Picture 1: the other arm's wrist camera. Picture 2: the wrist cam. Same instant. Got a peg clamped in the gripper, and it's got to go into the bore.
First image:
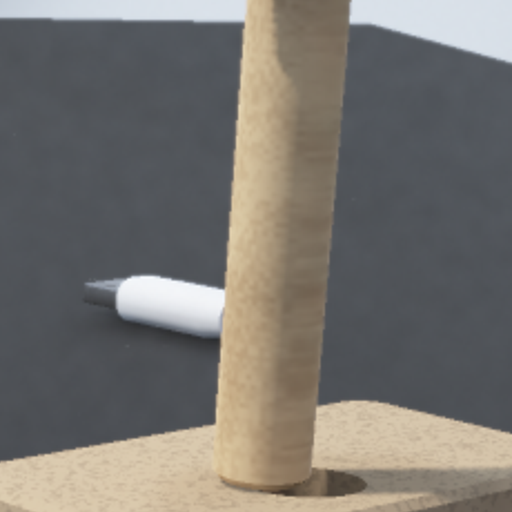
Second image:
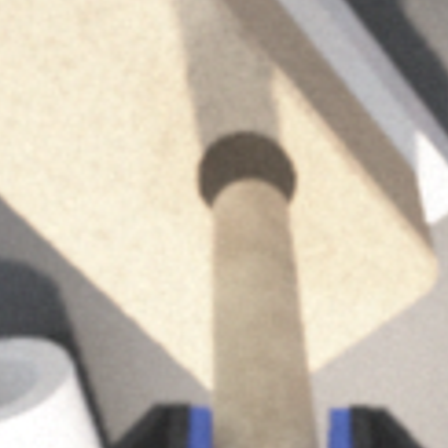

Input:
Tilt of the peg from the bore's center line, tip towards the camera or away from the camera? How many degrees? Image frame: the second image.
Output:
2 deg away

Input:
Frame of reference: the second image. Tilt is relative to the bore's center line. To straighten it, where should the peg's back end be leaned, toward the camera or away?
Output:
It should be leaned away from the camera.

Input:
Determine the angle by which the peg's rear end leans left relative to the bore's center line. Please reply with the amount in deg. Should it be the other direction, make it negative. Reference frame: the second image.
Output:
-3
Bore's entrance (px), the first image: x=304, y=481

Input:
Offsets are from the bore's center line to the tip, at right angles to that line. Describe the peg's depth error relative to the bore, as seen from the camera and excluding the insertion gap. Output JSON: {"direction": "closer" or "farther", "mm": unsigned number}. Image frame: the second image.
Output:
{"direction": "farther", "mm": 4.3}

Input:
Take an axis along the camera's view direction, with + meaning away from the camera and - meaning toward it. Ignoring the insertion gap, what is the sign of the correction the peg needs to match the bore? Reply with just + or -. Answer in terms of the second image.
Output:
-
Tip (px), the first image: x=260, y=478
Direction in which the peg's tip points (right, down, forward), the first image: [-0.05, 0.96, 0.27]
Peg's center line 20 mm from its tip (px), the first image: x=276, y=277

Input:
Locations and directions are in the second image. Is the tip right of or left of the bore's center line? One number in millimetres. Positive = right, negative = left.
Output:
0.6
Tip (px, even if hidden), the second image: x=250, y=215
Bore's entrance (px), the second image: x=246, y=180
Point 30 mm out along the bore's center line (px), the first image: x=318, y=175
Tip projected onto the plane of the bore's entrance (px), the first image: x=260, y=481
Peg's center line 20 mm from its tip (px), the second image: x=255, y=294
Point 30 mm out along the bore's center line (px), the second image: x=240, y=311
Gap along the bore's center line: 0.4 mm
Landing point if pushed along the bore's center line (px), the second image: x=250, y=214

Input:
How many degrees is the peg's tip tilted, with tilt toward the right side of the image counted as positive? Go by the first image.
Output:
-2°

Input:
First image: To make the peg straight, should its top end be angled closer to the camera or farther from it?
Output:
It should be angled farther from the camera.

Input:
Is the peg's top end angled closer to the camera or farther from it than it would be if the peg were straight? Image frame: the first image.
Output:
It's angled closer to the camera.
